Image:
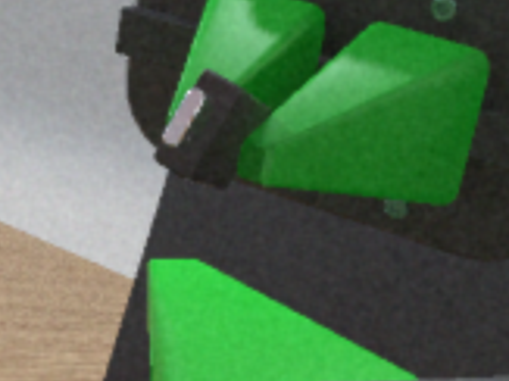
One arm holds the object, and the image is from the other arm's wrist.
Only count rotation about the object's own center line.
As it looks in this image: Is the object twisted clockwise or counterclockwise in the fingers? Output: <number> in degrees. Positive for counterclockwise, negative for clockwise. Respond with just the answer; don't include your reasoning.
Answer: -13
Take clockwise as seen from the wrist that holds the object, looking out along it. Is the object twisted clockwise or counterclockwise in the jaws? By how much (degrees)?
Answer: counterclockwise, 13 degrees
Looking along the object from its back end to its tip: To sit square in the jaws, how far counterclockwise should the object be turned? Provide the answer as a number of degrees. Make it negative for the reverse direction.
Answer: -13
